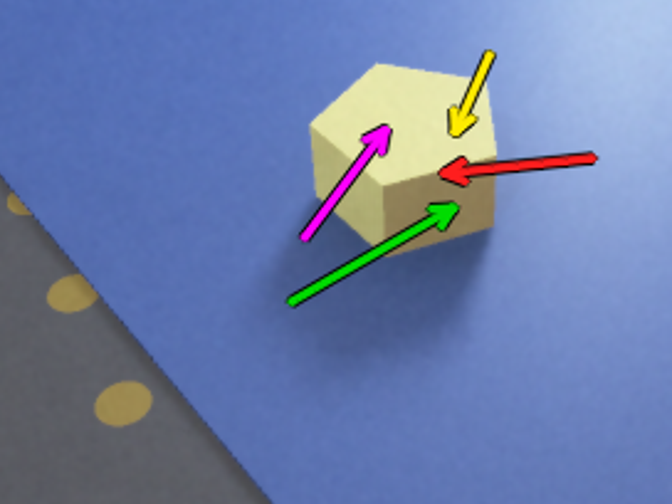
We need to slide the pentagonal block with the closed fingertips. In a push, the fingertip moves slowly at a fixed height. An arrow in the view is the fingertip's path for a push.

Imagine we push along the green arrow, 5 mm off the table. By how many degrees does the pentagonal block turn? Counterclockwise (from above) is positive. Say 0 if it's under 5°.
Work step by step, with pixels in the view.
The push goes from (291, 301) to (453, 207).
In the view, it goes mostly right.
The center of mass is at (411, 156). Projected to the push's height, it's at (411, 176).
The push's line passes below the center of mass.
Pushing right, below the center of mass, turns it counterclockwise.
Answer: 45
